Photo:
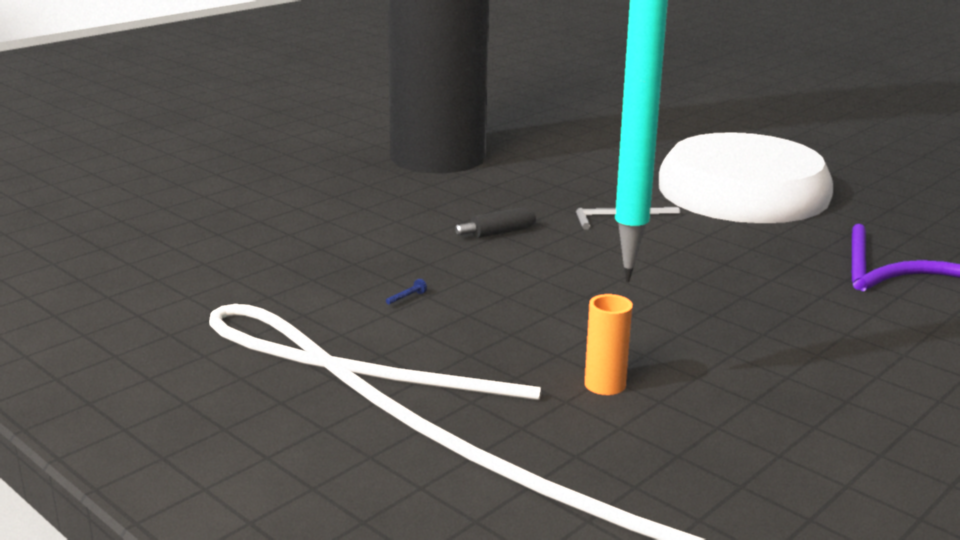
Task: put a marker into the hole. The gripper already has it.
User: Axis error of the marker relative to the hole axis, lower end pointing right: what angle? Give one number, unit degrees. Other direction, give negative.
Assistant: 0.1
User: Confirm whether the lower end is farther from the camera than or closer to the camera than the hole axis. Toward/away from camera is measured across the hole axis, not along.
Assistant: closer
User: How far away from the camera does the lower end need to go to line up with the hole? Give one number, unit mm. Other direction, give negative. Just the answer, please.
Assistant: 2
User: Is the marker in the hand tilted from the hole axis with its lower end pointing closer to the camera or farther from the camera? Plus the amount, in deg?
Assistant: 0.2° farther
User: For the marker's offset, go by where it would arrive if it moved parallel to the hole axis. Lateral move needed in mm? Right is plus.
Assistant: -6 mm
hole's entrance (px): [611, 303]
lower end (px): [627, 281]
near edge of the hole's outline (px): [610, 311]
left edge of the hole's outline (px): [593, 302]
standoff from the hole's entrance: 11 mm
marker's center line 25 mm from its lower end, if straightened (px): [632, 222]
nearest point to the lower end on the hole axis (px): [612, 278]
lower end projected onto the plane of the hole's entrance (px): [625, 307]
